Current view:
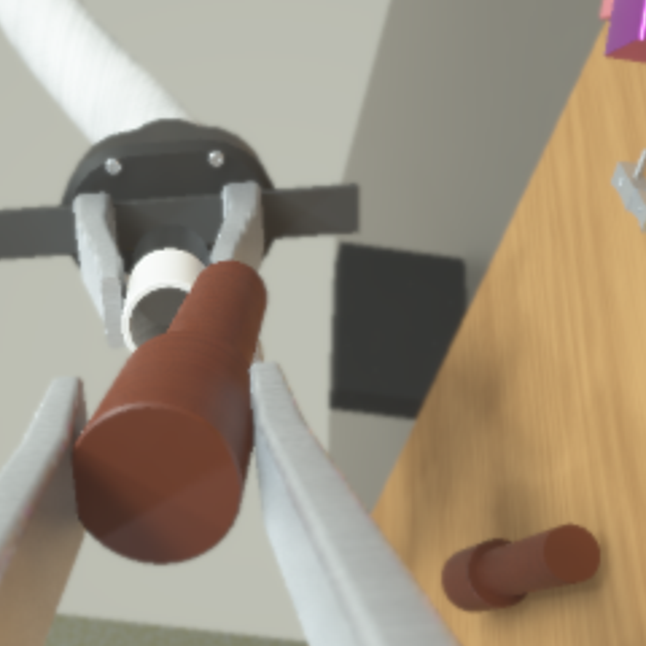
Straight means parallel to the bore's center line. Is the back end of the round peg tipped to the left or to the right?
left

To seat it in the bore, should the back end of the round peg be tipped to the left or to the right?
right

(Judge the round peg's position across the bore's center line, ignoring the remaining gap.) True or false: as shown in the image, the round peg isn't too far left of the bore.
True

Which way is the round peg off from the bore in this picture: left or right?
right

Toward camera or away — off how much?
9 mm toward the camera.
